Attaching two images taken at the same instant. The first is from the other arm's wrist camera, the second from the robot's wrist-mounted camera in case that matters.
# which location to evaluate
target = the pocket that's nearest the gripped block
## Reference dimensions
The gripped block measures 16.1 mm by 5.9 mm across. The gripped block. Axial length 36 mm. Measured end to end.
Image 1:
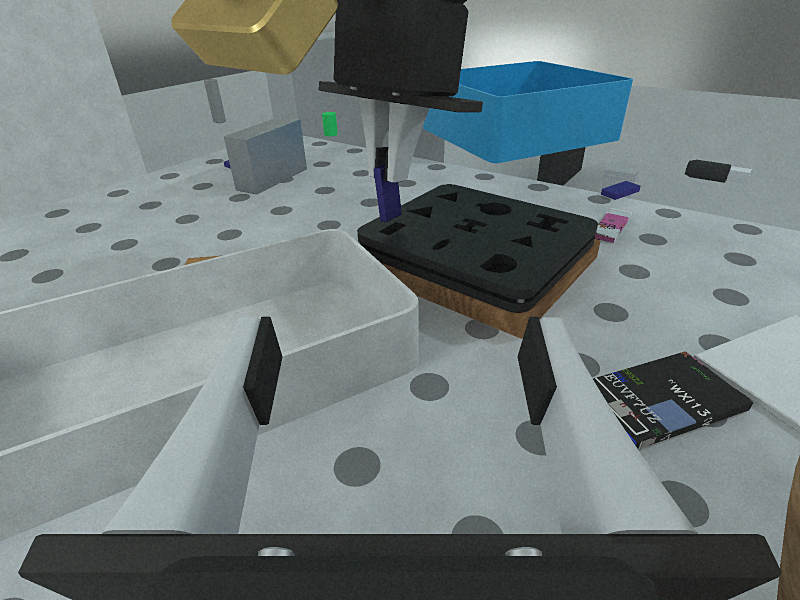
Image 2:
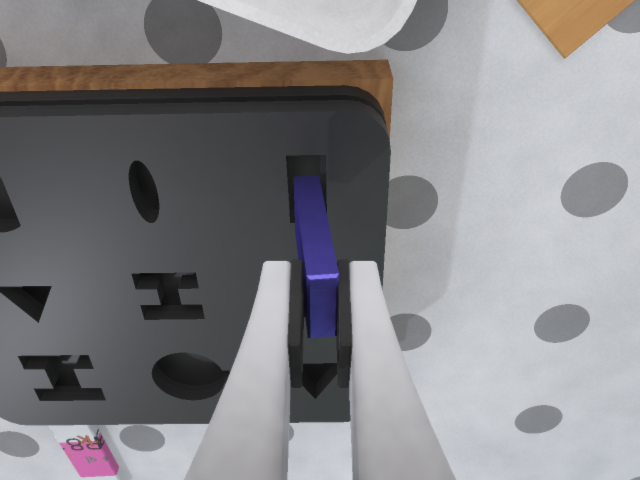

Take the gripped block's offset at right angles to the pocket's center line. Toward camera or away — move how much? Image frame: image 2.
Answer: 1.2 mm away from the camera.
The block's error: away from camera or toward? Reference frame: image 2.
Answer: Toward the camera.
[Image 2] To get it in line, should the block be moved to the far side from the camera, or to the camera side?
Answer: To the far side from the camera, 1.2 mm.
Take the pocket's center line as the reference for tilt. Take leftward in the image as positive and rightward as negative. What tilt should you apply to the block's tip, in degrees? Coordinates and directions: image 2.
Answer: -6°
